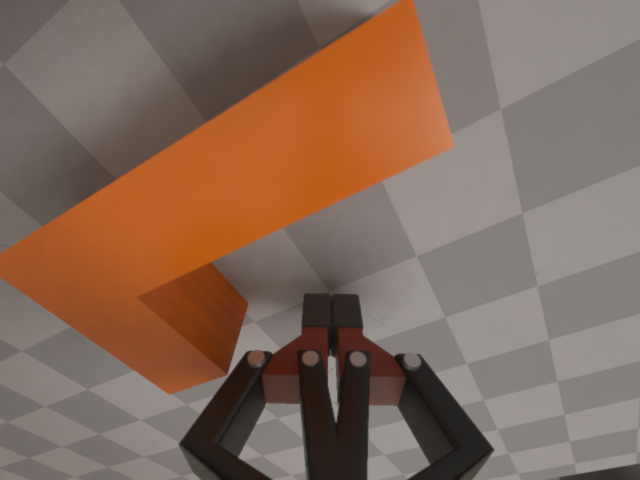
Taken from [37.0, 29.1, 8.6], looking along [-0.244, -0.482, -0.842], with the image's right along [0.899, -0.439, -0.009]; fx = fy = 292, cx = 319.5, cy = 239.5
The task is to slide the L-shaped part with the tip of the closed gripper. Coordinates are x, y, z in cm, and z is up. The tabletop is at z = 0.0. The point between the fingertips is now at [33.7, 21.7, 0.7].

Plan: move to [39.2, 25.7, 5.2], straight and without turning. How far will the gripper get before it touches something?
All the way

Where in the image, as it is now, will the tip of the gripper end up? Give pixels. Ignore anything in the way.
[573, 238]

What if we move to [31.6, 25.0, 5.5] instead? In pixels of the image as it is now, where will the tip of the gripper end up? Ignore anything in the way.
[170, 410]
